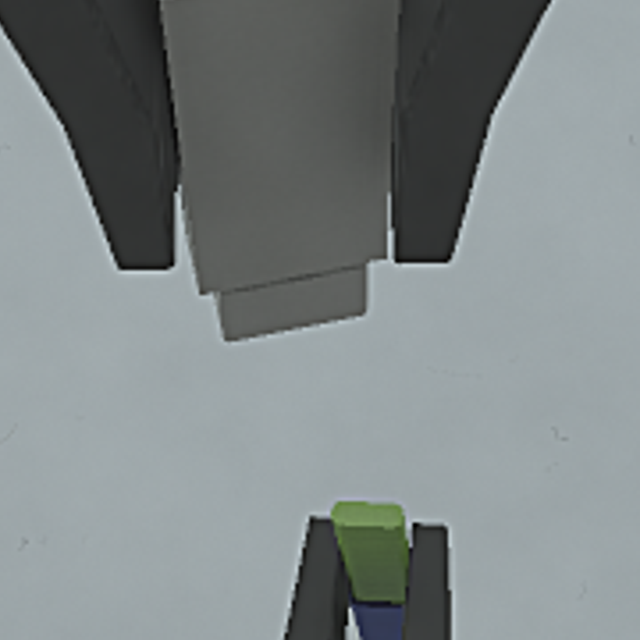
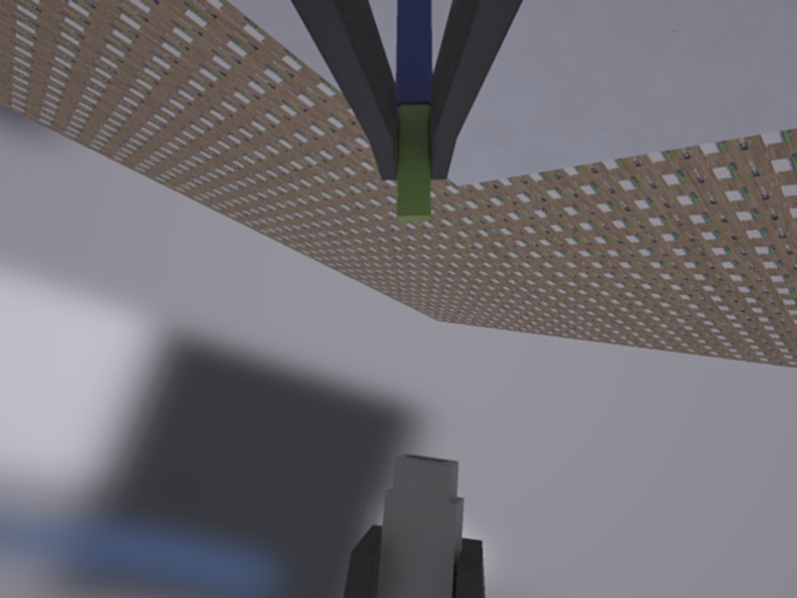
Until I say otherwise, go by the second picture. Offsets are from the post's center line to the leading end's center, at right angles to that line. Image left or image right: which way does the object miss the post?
Image right
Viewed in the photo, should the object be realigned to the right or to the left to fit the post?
Left
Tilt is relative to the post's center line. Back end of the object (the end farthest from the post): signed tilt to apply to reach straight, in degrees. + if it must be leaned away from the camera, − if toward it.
-8°
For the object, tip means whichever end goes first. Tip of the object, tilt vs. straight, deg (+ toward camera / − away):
8°
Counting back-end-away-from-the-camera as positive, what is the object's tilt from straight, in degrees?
8 degrees
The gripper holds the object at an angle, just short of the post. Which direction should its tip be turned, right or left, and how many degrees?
Left, 4 degrees
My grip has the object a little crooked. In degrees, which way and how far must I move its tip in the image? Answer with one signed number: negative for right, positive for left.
4°
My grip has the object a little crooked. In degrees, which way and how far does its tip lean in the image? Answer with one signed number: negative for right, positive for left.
-4°
